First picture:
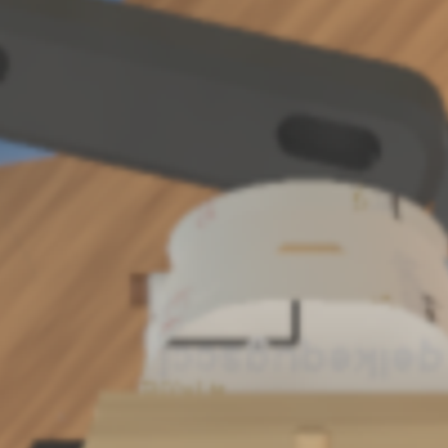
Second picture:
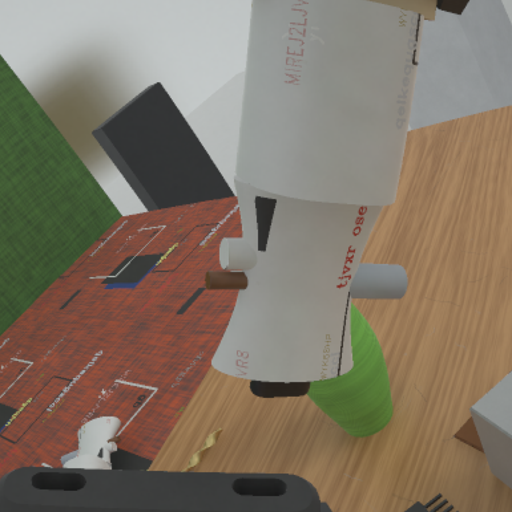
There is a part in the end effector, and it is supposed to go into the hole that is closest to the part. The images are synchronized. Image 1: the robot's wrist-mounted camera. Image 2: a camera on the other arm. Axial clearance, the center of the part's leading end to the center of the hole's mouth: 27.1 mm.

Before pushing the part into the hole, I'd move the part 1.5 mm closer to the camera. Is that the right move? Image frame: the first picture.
No. Swing the part's rear end 3° left and 7° farther from the camera, pivoting on its tip. Roll it 12° clockwise, as seen from its rear end. Then make that move, and push it straight in.
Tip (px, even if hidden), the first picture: (308, 236)
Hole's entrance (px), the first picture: (328, 142)
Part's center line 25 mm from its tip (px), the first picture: (309, 301)
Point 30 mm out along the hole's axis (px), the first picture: (308, 231)
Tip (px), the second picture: (279, 390)
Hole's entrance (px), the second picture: (259, 486)
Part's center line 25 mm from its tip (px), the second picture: (302, 260)
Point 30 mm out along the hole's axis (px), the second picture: (279, 372)
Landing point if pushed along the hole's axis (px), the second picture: (260, 492)
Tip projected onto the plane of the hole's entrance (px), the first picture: (326, 155)
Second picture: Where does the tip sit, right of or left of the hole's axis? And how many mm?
0.4 mm right
